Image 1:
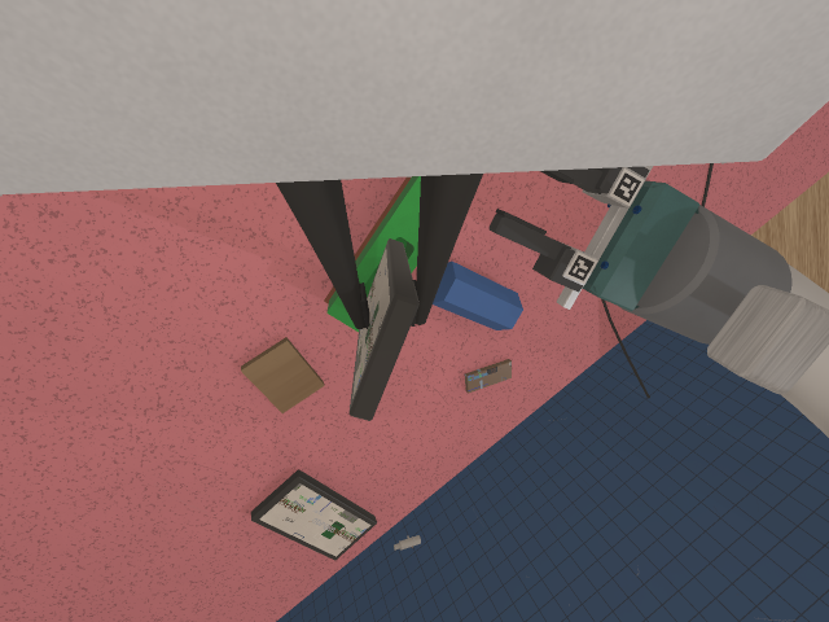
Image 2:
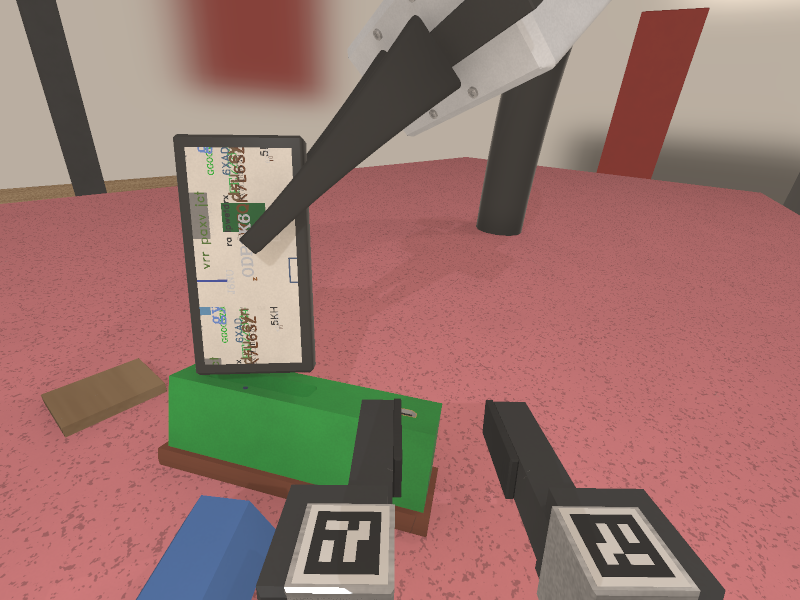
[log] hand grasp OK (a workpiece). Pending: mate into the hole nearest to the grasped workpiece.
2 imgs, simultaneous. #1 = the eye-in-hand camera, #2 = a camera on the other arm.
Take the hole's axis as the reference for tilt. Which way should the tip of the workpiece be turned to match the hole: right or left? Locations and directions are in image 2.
Left

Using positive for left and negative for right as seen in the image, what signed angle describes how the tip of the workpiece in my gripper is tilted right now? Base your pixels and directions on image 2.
-6.4°

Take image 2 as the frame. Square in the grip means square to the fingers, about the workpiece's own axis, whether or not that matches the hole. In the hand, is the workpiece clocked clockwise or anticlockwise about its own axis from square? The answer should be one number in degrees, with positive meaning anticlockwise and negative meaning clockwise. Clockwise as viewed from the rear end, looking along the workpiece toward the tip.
-23.3

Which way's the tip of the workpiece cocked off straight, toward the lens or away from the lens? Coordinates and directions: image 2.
Toward

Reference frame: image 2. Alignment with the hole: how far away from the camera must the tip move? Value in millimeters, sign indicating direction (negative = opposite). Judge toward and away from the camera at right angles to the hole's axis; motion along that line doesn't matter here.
-0.3

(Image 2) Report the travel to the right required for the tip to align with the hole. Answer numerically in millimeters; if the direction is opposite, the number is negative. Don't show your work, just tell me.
0.1

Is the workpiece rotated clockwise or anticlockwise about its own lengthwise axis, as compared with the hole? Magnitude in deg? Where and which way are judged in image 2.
15.1° anticlockwise

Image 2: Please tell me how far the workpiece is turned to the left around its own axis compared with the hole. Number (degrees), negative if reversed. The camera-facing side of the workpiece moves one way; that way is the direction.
-15.1
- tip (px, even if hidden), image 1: (381, 281)
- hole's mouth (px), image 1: (381, 279)
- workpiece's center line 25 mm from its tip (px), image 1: (381, 295)
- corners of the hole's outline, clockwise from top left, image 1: (398, 235), (416, 247), (364, 322), (346, 310)
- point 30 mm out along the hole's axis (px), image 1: (386, 290)
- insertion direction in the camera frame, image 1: [-0.16, -0.26, 0.95]
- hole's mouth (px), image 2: (257, 380)
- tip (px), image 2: (257, 371)
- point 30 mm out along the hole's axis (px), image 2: (261, 314)
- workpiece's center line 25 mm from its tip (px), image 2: (254, 315)
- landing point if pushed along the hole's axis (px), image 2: (257, 380)
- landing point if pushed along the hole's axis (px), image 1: (380, 279)
